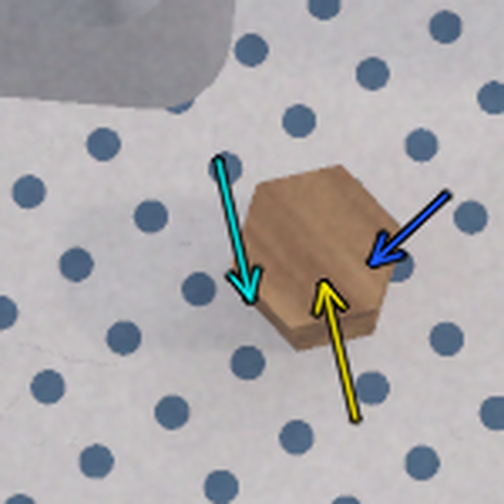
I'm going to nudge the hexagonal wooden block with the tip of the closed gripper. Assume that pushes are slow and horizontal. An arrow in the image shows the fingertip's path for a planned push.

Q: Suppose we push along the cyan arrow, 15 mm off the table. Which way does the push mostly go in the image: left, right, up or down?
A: down

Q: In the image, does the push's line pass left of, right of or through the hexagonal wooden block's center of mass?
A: Left of it

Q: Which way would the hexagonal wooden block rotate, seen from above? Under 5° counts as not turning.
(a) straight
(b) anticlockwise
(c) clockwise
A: b
